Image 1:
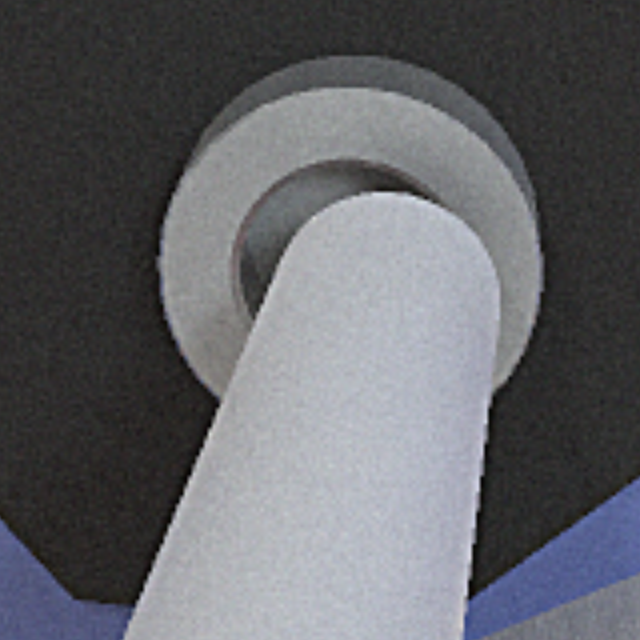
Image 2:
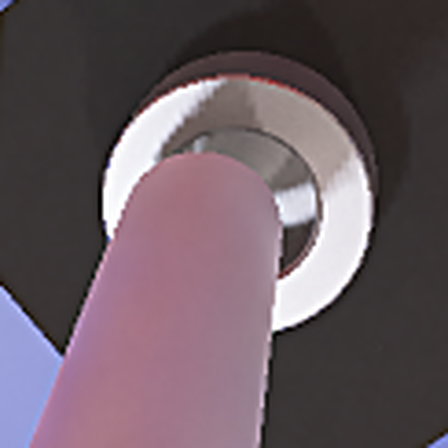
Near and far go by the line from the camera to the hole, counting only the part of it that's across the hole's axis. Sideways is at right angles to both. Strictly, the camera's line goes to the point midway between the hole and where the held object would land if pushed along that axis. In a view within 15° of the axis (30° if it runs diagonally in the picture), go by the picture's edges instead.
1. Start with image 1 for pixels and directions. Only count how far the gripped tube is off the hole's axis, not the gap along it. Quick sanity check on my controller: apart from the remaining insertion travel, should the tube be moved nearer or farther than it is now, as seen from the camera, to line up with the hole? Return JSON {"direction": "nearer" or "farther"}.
{"direction": "farther"}

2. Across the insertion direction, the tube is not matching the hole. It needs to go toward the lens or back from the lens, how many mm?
Back from the lens, 0.7 mm.

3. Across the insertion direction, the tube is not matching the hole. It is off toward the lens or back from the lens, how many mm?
Toward the lens, 0.7 mm.

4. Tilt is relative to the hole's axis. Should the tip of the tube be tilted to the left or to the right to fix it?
The tip should be tilted to the left.

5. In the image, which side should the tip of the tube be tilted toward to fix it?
Left

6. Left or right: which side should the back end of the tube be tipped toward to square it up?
Right

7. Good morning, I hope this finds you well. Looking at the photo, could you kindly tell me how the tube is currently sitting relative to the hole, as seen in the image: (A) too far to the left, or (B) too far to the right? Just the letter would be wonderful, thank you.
B

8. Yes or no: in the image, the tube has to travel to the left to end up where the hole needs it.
Yes

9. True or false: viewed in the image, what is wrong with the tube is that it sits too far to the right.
True
